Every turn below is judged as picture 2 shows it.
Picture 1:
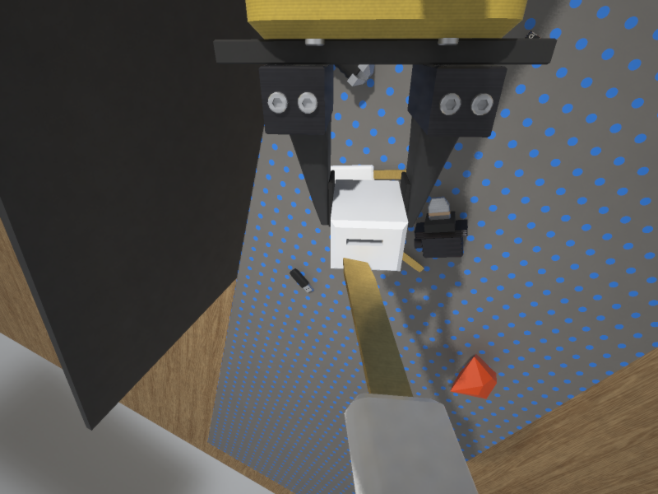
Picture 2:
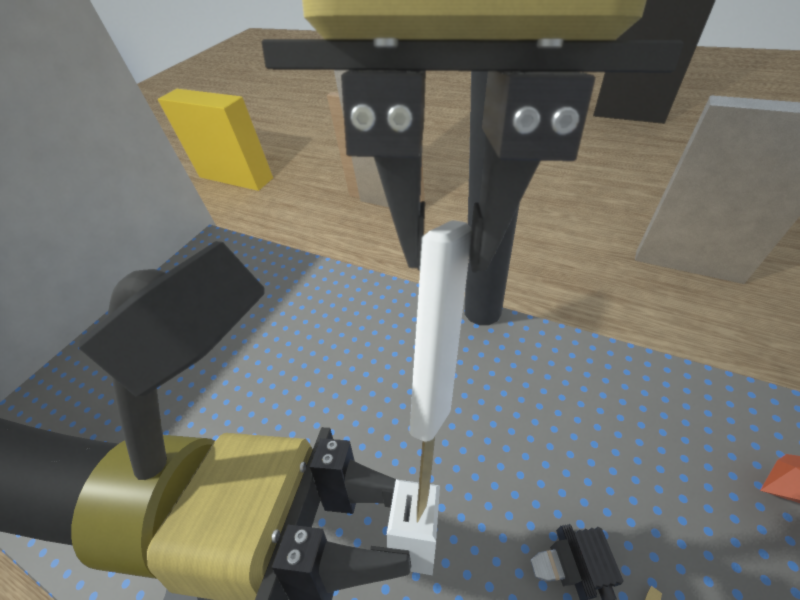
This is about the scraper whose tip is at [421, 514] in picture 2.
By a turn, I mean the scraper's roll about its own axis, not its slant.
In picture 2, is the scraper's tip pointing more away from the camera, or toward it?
away
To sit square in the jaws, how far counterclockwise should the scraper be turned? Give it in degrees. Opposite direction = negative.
23.7
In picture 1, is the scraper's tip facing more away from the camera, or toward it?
away
